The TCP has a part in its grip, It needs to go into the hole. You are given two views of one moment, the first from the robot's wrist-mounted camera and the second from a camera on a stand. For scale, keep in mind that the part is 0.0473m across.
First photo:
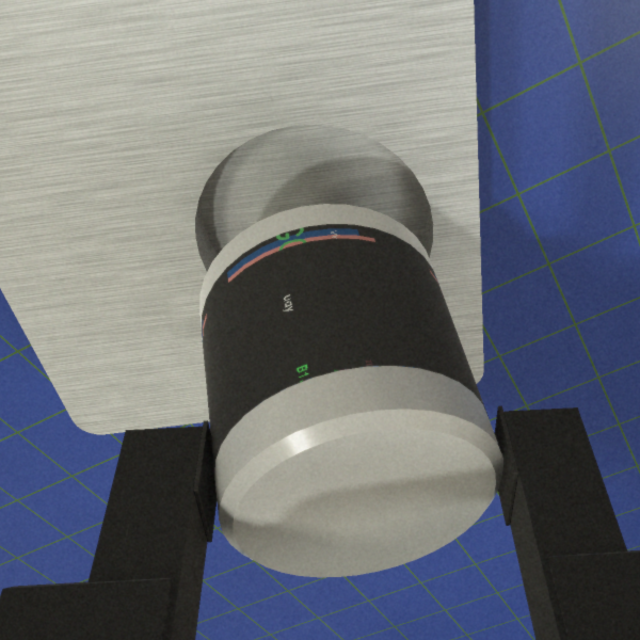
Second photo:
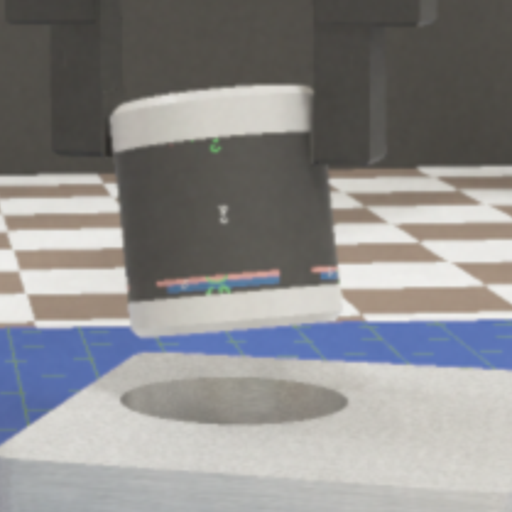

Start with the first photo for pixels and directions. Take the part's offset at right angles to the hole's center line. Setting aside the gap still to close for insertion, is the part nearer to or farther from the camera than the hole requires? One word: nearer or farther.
farther
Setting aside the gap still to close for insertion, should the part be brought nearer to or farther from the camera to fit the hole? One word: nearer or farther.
nearer
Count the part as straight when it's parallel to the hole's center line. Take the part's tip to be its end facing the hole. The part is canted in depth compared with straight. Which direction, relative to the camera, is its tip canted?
Toward the camera
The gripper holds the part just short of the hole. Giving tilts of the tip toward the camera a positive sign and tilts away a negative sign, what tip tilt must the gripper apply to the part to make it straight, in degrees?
-7°
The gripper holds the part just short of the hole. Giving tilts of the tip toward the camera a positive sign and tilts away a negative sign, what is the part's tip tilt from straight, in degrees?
+7°
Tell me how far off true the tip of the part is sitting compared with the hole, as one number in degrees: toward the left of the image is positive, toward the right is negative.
9°
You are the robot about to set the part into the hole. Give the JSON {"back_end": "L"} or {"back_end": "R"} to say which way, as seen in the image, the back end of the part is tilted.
{"back_end": "R"}
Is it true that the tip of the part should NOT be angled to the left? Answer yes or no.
yes
